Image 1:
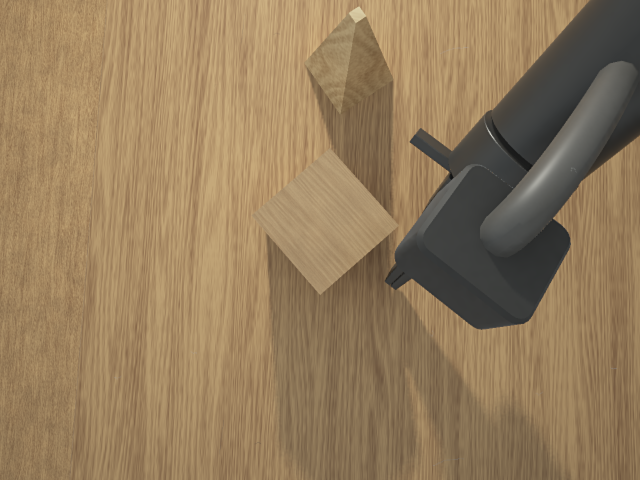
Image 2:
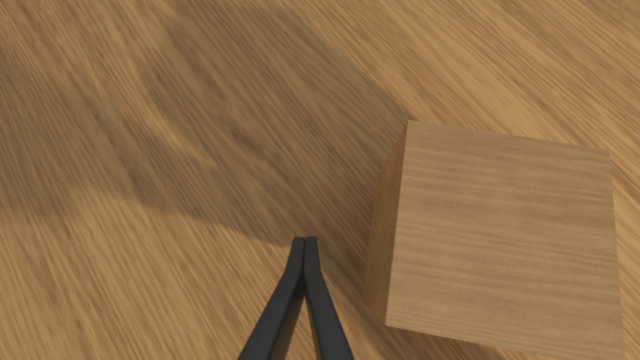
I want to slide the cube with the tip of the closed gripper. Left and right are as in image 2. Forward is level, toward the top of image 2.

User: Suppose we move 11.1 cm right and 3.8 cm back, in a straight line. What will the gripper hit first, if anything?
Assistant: The cube

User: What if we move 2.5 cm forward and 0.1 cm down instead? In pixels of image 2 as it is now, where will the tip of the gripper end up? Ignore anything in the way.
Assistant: (306, 198)

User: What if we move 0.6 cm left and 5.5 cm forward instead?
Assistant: (296, 141)

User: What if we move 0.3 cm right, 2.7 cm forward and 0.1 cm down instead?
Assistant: (312, 196)
